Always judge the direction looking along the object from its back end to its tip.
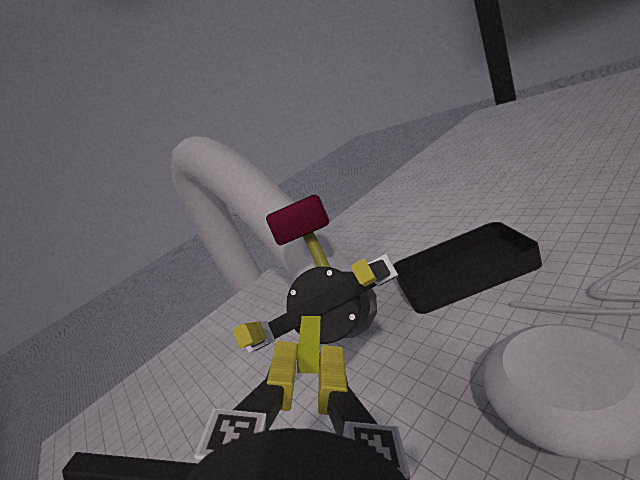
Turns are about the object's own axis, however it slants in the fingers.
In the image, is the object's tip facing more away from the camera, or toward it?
Away
